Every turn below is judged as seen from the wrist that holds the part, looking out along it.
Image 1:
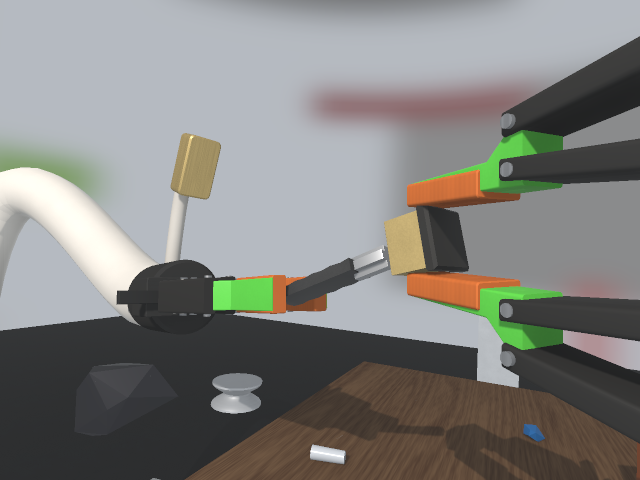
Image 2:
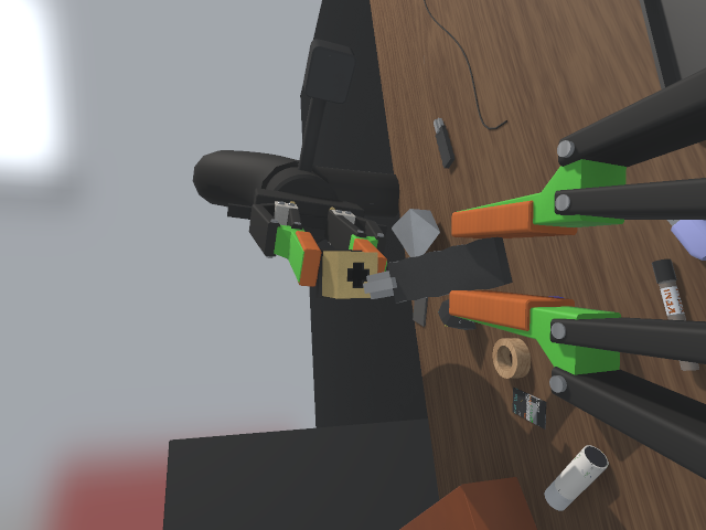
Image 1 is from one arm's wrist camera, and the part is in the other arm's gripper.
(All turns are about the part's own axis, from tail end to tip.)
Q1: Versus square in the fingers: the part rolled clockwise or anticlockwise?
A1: anticlockwise
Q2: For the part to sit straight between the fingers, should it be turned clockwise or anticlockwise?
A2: clockwise
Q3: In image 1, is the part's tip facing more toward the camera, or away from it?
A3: toward
